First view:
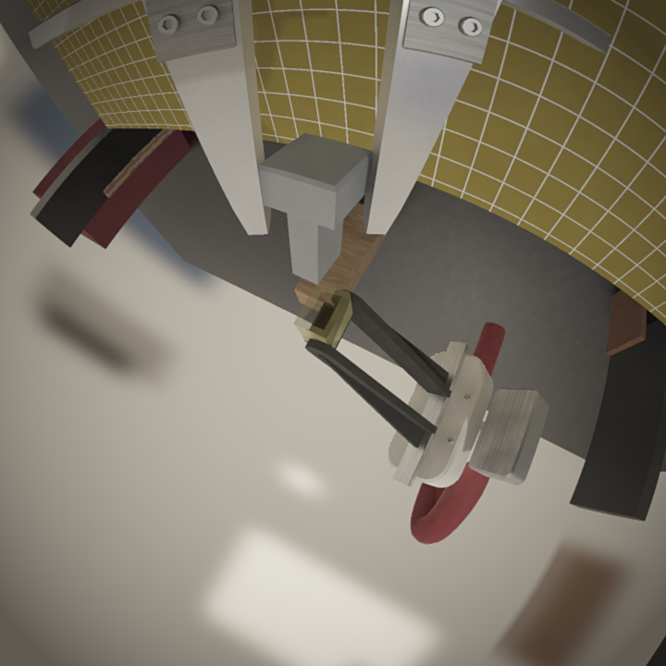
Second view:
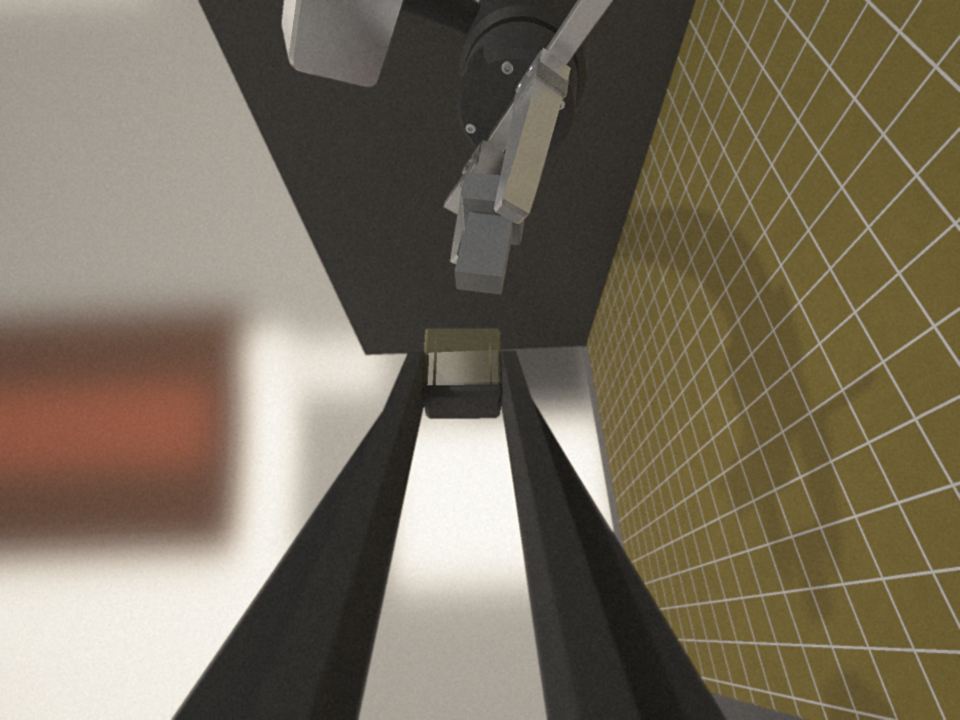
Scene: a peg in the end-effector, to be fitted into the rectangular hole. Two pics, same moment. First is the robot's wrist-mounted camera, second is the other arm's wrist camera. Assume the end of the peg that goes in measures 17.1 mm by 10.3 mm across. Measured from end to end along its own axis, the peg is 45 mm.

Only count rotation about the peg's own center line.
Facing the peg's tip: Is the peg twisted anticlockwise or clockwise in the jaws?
anticlockwise
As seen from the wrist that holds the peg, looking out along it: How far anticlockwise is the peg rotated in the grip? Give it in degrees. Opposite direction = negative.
-30
